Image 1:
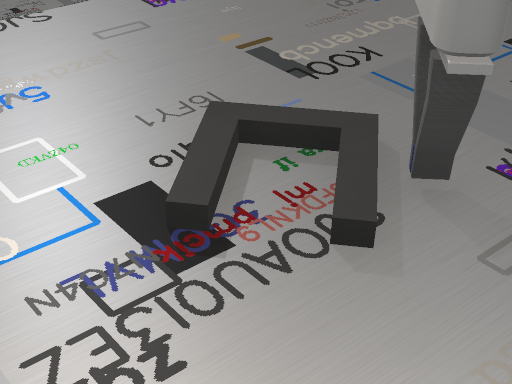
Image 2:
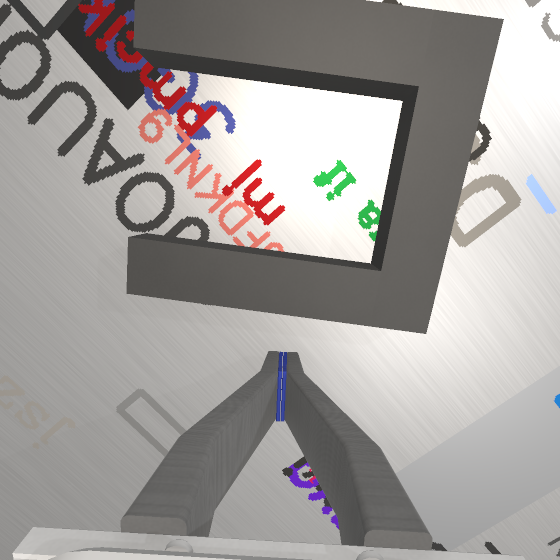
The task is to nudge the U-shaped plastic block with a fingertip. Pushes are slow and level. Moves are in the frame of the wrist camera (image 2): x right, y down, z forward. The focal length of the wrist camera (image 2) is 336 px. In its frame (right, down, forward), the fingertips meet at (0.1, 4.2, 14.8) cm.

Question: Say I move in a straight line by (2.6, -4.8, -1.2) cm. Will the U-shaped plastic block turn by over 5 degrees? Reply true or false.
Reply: true

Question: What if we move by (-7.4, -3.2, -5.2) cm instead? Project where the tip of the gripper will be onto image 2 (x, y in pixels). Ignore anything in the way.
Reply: (23, 313)

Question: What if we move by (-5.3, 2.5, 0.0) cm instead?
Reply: (162, 431)
